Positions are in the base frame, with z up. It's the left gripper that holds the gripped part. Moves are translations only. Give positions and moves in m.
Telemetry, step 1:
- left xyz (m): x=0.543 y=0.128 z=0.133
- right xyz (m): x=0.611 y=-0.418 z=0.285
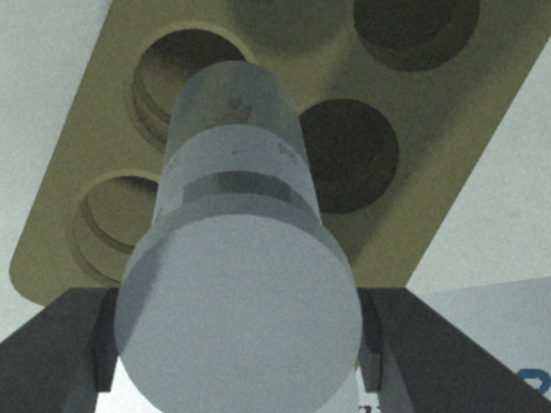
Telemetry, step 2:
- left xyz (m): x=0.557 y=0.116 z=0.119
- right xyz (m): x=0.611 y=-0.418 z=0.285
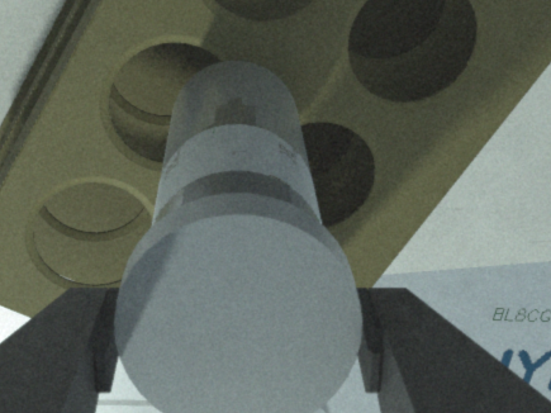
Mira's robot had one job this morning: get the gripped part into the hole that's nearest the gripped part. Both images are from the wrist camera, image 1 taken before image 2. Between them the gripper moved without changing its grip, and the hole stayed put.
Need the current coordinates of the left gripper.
x=0.557 y=0.116 z=0.119
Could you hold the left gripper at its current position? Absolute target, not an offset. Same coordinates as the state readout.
x=0.557 y=0.116 z=0.119
